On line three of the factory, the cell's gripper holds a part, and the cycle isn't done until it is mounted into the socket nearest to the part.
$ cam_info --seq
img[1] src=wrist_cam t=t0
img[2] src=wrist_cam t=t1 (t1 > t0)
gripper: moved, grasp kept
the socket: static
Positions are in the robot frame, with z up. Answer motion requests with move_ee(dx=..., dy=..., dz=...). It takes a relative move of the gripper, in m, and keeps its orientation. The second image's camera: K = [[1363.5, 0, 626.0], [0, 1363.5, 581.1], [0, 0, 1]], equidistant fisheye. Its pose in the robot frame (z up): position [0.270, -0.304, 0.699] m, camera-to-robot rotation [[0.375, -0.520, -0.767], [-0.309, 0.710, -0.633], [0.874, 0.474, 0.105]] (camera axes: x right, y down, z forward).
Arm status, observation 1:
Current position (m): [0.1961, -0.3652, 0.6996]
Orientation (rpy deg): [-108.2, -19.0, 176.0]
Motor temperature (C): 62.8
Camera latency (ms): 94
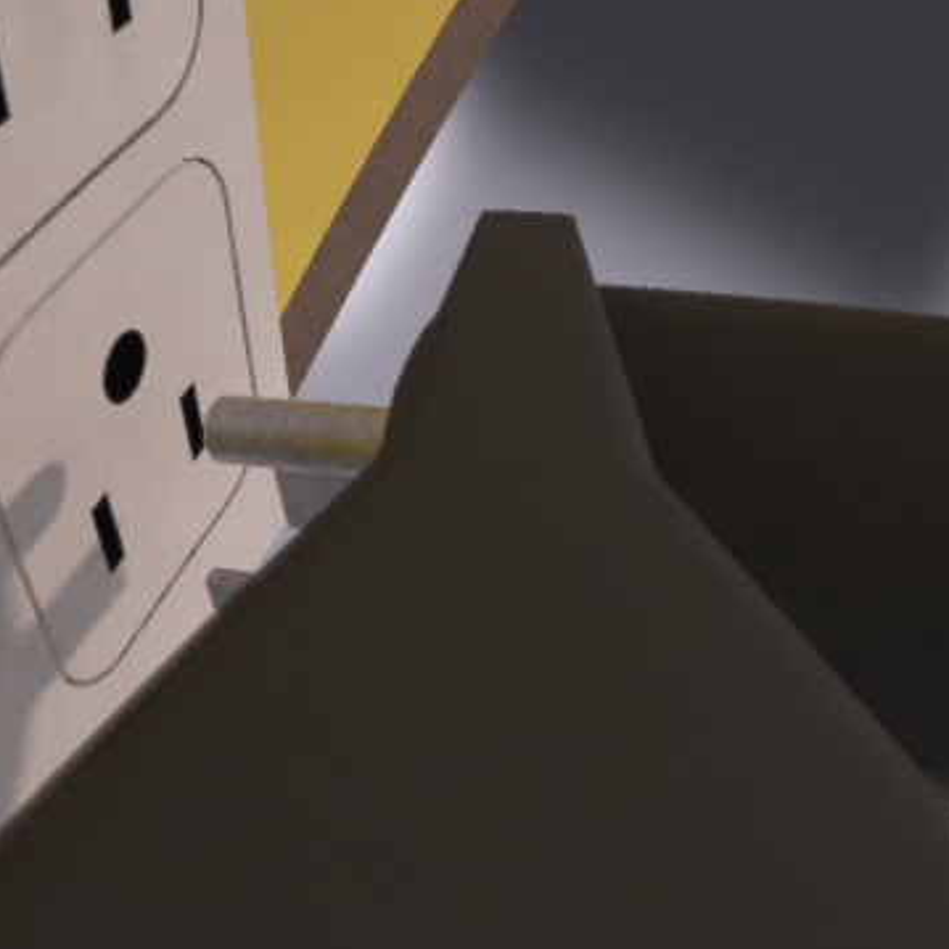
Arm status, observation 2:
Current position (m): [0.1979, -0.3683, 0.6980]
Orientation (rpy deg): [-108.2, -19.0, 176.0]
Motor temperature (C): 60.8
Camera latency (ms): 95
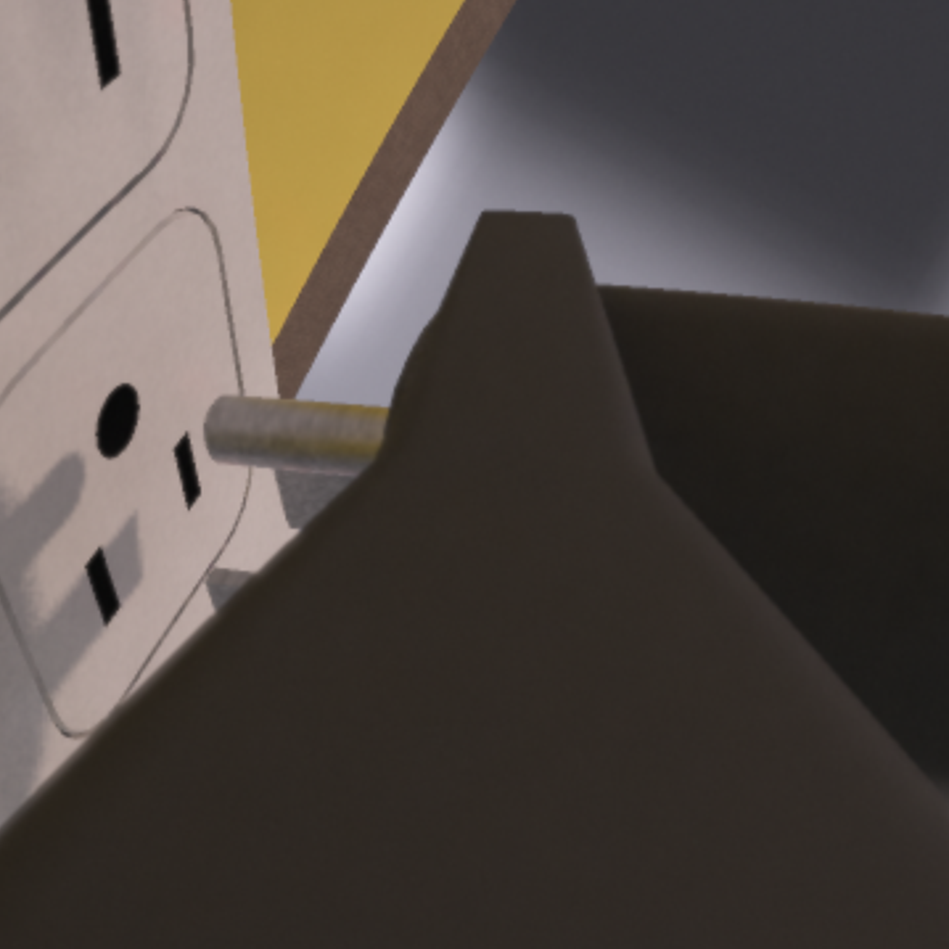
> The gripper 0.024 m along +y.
move_ee(dx=0.0000, dy=0.0240, dz=0.0000)
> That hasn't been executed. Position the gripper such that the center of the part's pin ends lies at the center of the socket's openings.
move_ee(dx=-0.0026, dy=0.0015, dz=-0.0074)
